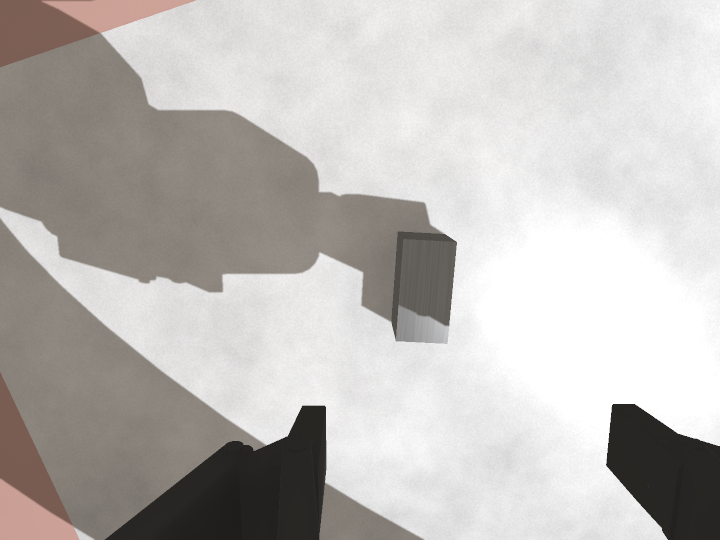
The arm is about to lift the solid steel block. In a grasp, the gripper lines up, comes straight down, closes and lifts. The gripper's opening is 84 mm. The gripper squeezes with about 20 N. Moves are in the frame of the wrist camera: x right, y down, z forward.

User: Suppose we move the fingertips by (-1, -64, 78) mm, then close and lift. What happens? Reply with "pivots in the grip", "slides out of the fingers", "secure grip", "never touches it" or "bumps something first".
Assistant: secure grip

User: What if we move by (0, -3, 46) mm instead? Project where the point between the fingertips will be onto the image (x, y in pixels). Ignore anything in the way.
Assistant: (442, 390)

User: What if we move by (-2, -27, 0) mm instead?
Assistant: (462, 346)

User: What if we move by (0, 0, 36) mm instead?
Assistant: (447, 404)

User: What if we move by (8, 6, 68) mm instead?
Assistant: (453, 398)
